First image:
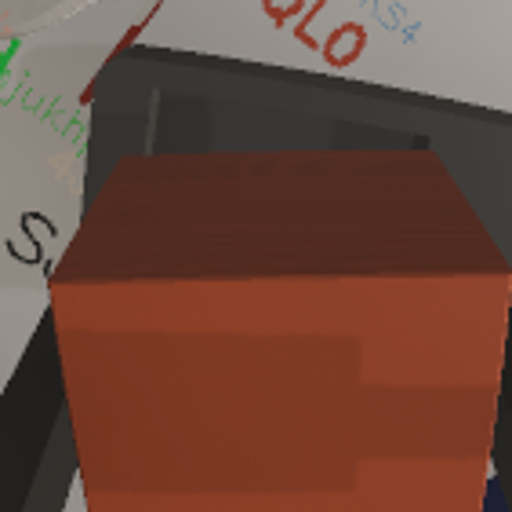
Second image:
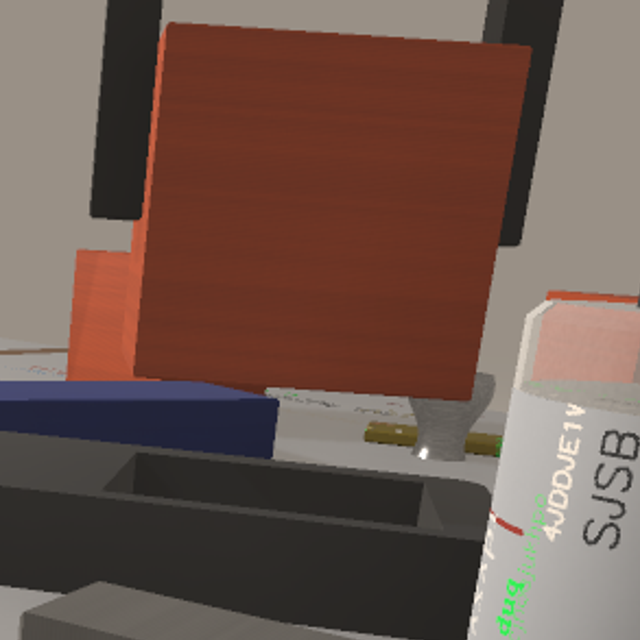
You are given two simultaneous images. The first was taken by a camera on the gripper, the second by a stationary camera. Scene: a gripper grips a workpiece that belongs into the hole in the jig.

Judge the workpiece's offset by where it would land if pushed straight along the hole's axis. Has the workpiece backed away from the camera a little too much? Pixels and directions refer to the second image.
Yes
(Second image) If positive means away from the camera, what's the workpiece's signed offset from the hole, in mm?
+2.1 mm
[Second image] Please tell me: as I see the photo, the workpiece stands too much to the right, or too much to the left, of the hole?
Too much to the left
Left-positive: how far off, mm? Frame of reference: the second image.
1.3 mm
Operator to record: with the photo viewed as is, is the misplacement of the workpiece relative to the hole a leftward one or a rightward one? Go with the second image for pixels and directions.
Leftward
